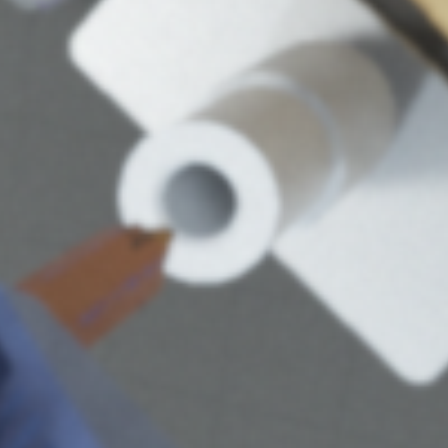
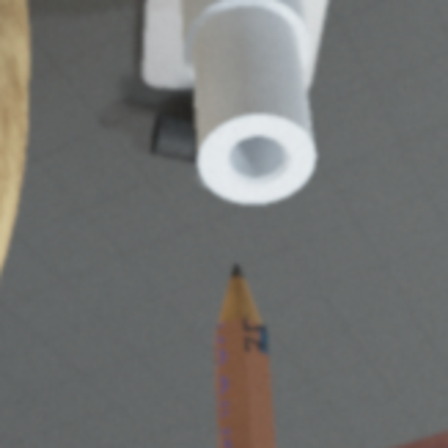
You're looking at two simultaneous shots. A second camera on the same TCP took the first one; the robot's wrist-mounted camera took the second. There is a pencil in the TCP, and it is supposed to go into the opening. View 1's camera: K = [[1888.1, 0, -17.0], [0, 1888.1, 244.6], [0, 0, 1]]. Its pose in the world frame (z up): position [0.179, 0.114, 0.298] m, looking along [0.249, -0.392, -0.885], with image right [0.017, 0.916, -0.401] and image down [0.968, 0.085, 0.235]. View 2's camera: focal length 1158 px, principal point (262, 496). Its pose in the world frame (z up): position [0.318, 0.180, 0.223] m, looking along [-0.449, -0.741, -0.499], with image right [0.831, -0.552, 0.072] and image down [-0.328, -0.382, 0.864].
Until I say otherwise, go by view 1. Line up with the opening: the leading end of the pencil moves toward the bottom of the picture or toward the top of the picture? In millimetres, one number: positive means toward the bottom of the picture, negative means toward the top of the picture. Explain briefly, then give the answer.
Leading end at (172, 231), opening at (198, 202)
Gap along the axis ≈ 28.6 mm
Pushed straight in, it lands at (237, 183)
Its miss has a component of 22.7 px toward the top of the picture
Scale that way ≈ 7.12 px/mm
Offset = 22.7 / 7.12 = 3.2 mm
So: 3.2
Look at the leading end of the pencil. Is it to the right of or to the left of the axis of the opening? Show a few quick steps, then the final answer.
Leading end at (172, 231), opening at (198, 202)
Gap along the axis ≈ 28.6 mm
Pushed straight in, it lands at (237, 183)
Its miss has a component of 39.2 px right
Scale that way ≈ 7.08 px/mm
Offset = 39.2 / 7.08 = 5.5 mm
So: right
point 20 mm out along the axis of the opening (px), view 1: (151, 235)
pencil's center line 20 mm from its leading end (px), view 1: (118, 269)
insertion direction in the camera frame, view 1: [0.40, -0.23, 0.89]
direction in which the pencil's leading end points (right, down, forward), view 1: [0.39, -0.22, 0.89]
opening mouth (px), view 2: (256, 160)
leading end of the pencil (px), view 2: (236, 265)
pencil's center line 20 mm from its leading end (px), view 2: (241, 354)
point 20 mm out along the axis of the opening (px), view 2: (264, 238)
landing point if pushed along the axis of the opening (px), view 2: (227, 150)
